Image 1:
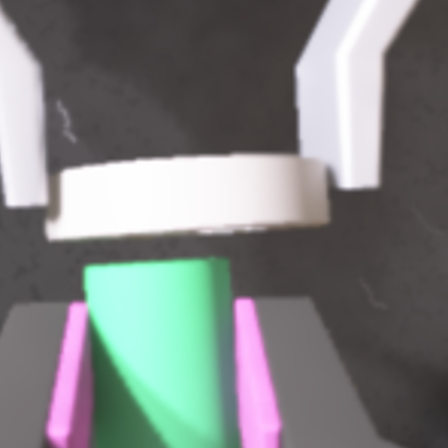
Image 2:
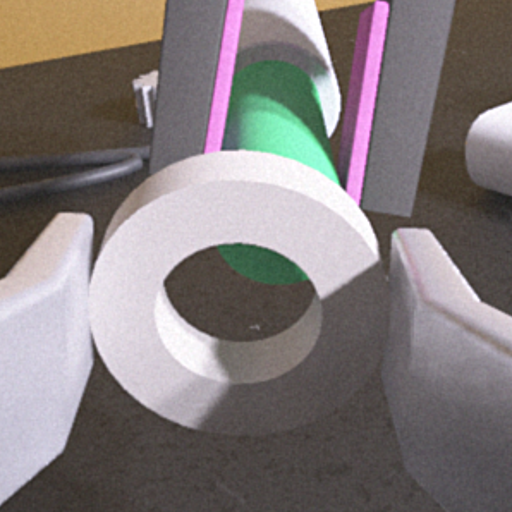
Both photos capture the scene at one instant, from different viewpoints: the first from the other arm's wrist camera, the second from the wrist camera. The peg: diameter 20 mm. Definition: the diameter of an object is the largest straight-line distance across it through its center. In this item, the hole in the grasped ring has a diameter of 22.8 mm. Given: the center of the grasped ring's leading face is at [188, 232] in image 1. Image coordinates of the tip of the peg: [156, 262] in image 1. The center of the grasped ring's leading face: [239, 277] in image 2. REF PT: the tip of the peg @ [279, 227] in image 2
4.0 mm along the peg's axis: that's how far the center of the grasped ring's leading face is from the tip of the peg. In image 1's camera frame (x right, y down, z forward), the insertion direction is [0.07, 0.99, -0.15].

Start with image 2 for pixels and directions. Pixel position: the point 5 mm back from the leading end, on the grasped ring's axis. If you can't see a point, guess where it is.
[238, 297]
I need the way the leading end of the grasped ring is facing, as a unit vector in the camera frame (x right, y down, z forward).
[0.06, -0.32, 0.94]
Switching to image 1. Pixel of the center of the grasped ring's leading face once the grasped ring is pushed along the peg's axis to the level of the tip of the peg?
[190, 260]
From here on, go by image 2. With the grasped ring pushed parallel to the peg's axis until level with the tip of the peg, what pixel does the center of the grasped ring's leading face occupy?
[239, 262]
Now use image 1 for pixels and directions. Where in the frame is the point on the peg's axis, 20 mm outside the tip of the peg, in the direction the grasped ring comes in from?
[147, 121]
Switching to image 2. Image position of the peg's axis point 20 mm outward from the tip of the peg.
[284, 309]
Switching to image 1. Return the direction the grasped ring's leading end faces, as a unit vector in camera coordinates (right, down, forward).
[0.06, 0.99, -0.16]
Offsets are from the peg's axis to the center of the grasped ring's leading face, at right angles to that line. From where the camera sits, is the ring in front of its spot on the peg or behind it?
behind
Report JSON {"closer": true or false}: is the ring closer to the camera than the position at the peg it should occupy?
{"closer": false}
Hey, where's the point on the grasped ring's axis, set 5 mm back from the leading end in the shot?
[186, 198]
